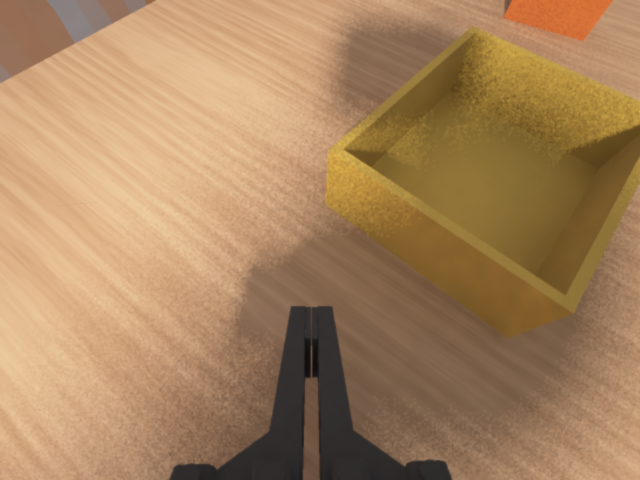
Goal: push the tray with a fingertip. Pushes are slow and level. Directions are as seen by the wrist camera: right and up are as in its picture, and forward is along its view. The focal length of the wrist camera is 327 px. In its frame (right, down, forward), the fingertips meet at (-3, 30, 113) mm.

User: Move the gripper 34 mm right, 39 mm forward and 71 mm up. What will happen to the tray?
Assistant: It slides, and turns clockwise by about 20° (seen from above).

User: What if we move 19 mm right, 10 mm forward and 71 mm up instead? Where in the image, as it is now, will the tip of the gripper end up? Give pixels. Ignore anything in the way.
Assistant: (361, 131)

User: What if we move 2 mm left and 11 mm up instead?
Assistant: (306, 293)
